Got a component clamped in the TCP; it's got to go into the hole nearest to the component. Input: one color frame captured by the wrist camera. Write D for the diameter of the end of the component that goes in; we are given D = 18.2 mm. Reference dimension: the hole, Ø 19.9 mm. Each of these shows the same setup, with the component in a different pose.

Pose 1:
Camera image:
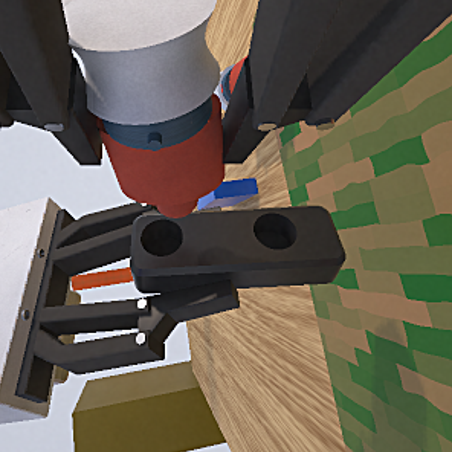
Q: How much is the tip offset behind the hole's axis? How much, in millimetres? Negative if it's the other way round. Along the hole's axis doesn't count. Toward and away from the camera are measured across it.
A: 0.4
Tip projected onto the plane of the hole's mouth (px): [179, 234]
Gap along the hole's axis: 25.7 mm

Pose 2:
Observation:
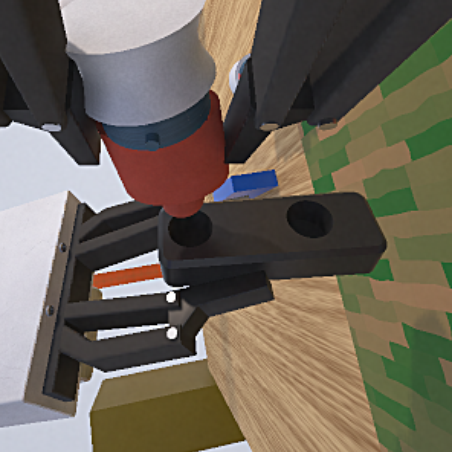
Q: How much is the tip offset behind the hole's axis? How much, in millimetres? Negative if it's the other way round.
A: 2.8
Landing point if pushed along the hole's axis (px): [185, 222]
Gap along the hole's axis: 16.5 mm
